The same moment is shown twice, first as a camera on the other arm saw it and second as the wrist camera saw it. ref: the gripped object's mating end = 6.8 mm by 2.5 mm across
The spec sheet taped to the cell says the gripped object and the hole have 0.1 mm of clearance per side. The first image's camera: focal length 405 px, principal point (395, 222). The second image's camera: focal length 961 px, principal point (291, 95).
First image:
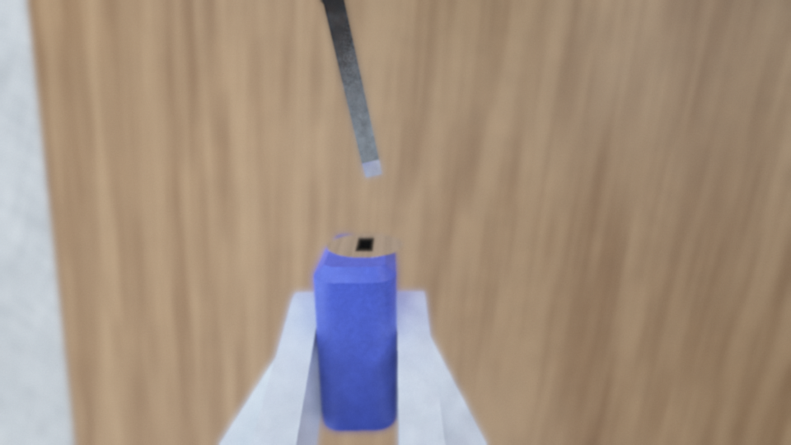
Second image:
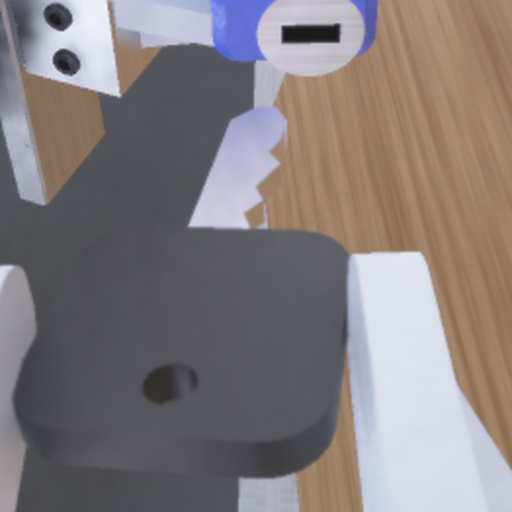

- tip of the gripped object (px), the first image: (373, 174)
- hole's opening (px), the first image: (365, 244)
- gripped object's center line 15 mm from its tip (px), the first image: (349, 66)
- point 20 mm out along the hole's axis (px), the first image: (362, 121)
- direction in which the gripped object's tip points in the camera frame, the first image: [0.19, 0.88, 0.44]
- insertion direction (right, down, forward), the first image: [0.00, 0.96, 0.27]
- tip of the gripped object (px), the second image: (267, 116)
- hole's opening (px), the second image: (310, 33)
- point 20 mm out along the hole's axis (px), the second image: (323, 147)
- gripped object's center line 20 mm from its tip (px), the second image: (231, 224)
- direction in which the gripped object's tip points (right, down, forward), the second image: [0.14, -0.47, 0.87]
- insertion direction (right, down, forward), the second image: [-0.05, -0.64, 0.77]
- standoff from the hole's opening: 1.3 cm
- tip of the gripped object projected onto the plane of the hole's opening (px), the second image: (264, 47)
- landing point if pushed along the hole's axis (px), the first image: (375, 255)
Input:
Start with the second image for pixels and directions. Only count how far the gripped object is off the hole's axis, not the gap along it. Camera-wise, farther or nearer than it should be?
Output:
Farther
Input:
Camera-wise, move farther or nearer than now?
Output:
Nearer
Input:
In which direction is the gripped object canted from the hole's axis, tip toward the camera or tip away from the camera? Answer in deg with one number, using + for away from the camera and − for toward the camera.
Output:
+12
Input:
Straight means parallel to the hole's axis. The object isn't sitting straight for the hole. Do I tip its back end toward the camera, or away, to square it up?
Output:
Away
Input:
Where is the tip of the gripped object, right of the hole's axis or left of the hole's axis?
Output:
left
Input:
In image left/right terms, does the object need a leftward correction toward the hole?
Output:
No
